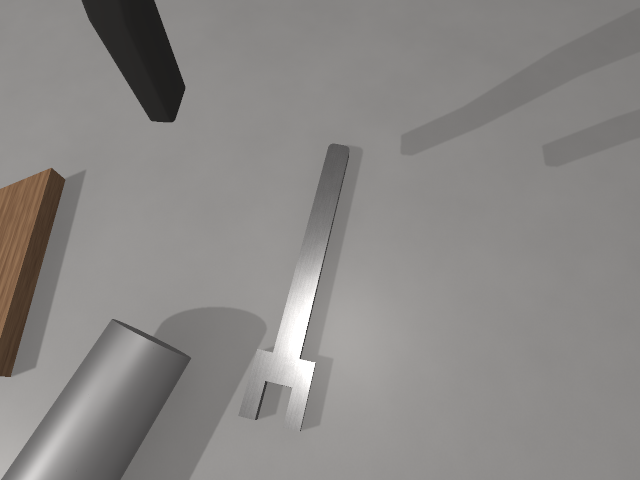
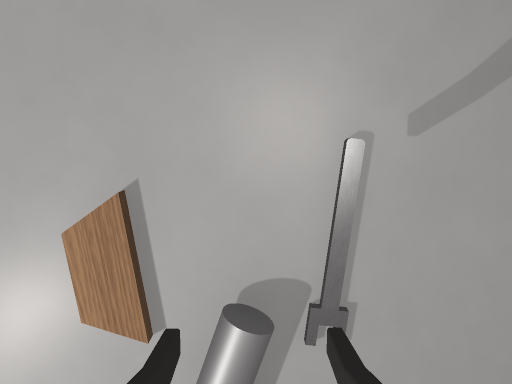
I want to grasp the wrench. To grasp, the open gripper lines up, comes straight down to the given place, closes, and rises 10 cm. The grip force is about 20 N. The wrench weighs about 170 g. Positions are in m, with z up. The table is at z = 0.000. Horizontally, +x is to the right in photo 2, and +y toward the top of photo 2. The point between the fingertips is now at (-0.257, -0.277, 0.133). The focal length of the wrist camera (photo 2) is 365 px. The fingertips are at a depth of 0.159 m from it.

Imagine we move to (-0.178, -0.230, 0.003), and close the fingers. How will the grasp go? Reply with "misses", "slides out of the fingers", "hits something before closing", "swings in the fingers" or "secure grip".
secure grip
